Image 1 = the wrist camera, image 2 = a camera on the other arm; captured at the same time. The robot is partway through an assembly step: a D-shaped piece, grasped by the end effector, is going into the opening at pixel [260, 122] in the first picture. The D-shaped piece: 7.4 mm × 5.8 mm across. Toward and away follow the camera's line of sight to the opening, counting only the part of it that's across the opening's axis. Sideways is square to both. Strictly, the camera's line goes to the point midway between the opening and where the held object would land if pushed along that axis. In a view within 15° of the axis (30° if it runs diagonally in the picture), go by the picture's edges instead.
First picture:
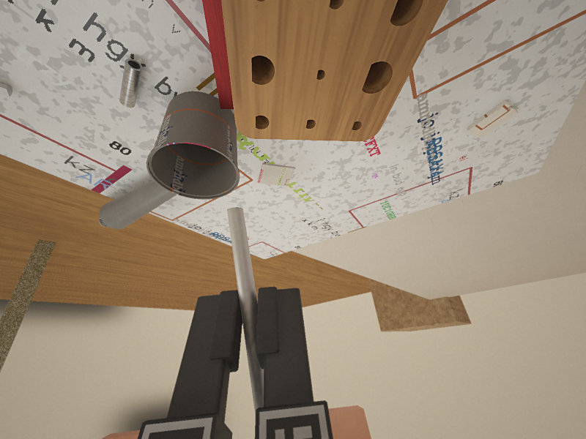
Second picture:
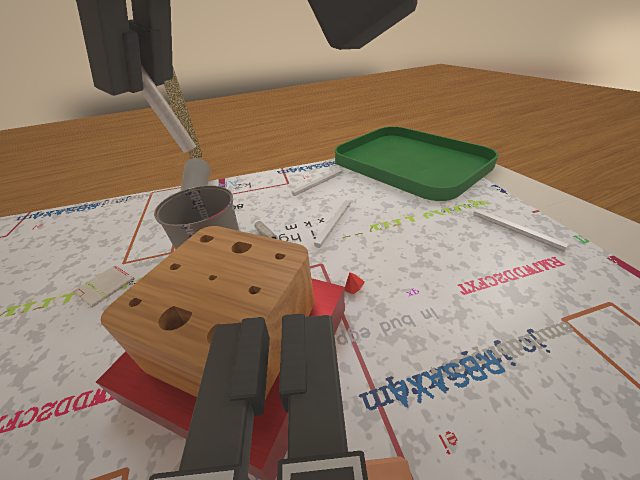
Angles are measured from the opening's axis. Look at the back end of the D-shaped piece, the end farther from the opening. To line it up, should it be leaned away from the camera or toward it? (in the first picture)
Toward it
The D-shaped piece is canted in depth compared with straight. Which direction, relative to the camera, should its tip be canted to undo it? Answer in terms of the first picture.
Away from the camera
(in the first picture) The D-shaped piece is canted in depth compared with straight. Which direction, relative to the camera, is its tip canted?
Toward the camera
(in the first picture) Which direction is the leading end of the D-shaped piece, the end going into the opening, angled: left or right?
left
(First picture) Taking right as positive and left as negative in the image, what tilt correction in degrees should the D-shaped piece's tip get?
9°
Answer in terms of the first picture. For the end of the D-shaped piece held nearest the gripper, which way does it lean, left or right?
right
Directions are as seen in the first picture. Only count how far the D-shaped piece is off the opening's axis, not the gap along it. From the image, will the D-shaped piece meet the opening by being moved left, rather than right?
No
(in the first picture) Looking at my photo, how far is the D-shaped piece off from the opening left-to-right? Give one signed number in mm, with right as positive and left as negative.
-12 mm
